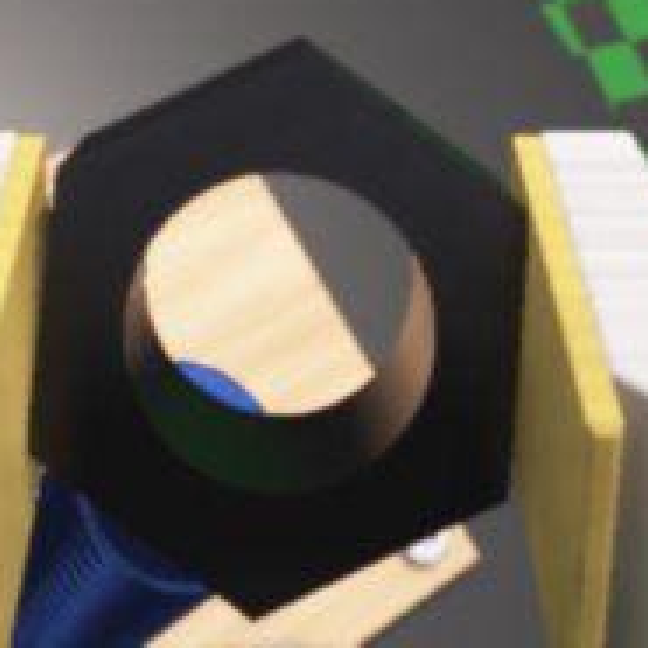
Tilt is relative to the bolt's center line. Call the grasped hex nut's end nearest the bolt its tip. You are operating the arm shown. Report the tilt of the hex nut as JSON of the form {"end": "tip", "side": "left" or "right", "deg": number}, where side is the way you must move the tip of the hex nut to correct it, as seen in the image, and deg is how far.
{"end": "tip", "side": "left", "deg": 16}

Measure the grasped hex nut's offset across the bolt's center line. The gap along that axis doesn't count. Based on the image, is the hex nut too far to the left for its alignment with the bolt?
Yes

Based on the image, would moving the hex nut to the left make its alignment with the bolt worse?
Yes

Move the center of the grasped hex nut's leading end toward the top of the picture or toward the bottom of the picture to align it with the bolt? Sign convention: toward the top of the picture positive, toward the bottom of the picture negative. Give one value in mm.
-6

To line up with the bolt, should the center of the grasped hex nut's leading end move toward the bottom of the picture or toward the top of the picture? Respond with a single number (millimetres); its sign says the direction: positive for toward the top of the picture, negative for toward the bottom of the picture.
-6

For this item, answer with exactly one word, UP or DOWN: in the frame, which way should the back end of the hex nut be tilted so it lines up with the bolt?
UP

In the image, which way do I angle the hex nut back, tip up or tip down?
Tip down
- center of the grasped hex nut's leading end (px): (279, 275)
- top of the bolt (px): (186, 470)
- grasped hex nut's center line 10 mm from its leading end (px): (279, 315)
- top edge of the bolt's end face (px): (189, 366)
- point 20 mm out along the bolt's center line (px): (276, 385)
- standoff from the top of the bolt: 23 mm
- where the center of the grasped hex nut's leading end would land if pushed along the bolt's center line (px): (179, 386)
